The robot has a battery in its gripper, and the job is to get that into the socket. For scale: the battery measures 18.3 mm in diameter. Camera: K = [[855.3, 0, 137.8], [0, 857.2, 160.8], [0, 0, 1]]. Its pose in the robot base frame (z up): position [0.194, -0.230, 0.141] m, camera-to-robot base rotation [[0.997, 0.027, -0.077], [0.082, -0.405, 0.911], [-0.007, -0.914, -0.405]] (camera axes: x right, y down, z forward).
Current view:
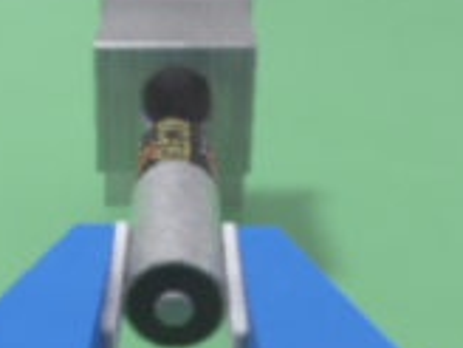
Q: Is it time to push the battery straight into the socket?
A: Not yet. Shift the battery 0.7 mm to the far side. Then guide it straight in.
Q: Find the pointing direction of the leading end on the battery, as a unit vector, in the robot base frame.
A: [-0.04, 1.00, 0.00]
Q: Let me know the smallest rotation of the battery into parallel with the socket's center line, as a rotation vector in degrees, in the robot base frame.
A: [0, 0, 0]
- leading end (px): (176, 154)
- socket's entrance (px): (177, 101)
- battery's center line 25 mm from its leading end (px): (175, 201)
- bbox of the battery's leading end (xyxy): [138, 118, 214, 188]
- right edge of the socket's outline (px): (213, 102)
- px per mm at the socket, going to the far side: 3.4
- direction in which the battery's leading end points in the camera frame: [0.05, -0.41, 0.91]
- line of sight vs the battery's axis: 23°
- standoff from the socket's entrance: 38.3 mm
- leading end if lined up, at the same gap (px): (176, 156)
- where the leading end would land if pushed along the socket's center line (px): (176, 99)
